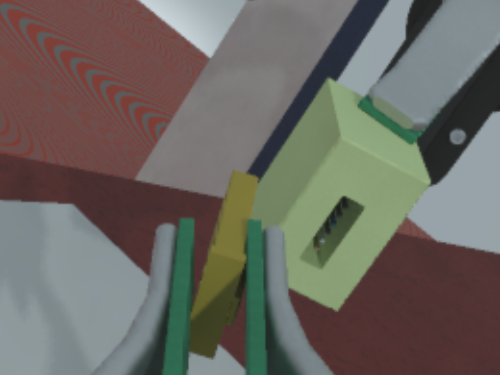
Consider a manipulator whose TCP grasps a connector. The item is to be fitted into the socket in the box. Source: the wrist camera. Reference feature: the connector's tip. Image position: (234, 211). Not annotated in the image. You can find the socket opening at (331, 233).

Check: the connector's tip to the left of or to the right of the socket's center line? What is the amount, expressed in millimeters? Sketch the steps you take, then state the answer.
Tip at (234, 211), socket at (331, 233)
Gap along the axis ≈ 10.9 mm
Pushed straight in, it lands at (234, 180)
Its miss has a component of 92.8 px left
Scale that way ≈ 5.56 px/mm
Offset = 92.8 / 5.56 = 16.7 mm
=> 16.7 mm left

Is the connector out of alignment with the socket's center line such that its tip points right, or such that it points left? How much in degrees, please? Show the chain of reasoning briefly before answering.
Tip at (234, 211)
20 mm back along its center line: (220, 271)
If it were straight, that would be at (233, 279)
The difference has a component of 12.8 px left
At about 6.68 px/mm, that's 12.8 / 6.68 = 1.9 mm
Its back end leans asin(1.9 / 20) = 5° that way, so its tip points right
=> 5° right

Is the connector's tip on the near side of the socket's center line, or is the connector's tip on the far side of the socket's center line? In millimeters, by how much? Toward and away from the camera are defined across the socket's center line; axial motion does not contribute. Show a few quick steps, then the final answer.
Tip at (234, 211), socket at (331, 233)
Gap along the axis ≈ 10.9 mm
Pushed straight in, it lands at (234, 180)
Its miss has a component of 60.7 px to the near side
Scale that way ≈ 4.85 px/mm
Offset = 60.7 / 4.85 = 12.5 mm
=> 12.5 mm to the near side

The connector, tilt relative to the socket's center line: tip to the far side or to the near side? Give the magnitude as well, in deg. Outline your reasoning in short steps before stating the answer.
Tip at (234, 211)
20 mm back along its center line: (220, 271)
If it were straight, that would be at (233, 279)
The difference has a component of 8.9 px to the near side
At about 5.69 px/mm, that's 8.9 / 5.69 = 1.6 mm
Its back end leans asin(1.6 / 20) = 5° that way, so its tip points to the far side
=> 5° to the far side

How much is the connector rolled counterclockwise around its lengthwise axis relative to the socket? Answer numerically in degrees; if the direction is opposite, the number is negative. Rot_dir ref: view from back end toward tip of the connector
+14

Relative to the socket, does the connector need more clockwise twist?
Yes.

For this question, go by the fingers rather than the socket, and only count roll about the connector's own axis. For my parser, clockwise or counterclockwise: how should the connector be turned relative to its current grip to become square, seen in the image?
counterclockwise
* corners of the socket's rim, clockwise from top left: (342, 195), (366, 206), (321, 270), (298, 258)
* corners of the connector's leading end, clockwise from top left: (233, 168), (259, 176), (234, 253), (209, 245)
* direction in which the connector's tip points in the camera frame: [0.11, -0.30, 0.95]
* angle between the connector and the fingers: 7°
